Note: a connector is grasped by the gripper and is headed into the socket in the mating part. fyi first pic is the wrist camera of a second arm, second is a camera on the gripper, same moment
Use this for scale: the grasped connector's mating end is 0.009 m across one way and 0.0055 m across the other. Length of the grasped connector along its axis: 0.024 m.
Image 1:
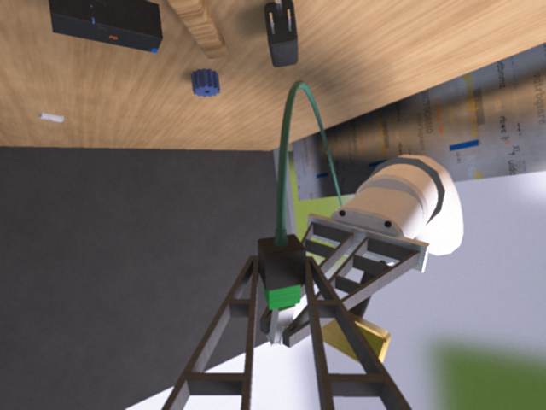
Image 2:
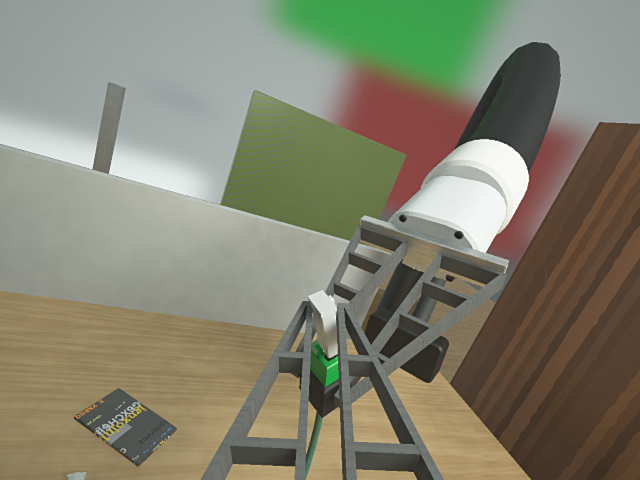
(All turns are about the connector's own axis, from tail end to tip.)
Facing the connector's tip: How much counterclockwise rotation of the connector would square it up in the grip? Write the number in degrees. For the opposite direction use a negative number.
28
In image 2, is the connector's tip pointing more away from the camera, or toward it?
away
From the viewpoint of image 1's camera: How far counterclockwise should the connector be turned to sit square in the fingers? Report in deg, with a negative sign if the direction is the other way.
28
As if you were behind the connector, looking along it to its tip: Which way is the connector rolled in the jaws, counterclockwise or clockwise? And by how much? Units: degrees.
counterclockwise, 28°
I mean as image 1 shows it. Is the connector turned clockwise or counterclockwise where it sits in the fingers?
clockwise
